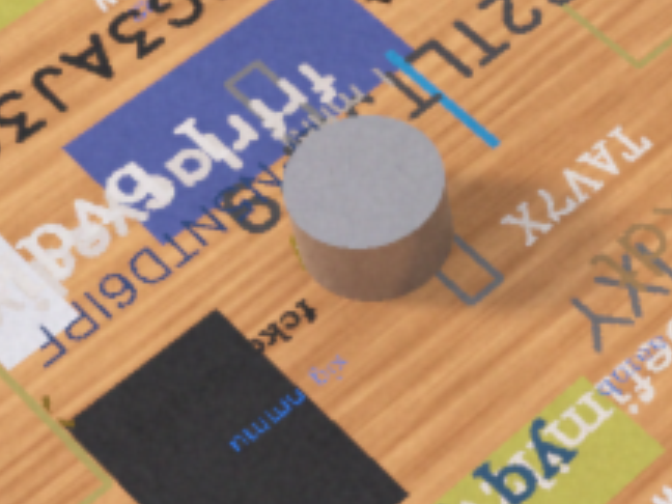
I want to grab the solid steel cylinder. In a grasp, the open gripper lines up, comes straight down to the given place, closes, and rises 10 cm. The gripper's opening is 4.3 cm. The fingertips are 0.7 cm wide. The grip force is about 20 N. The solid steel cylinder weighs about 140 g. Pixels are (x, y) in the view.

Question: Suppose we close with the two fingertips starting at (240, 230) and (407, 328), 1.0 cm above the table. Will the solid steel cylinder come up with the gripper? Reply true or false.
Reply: false
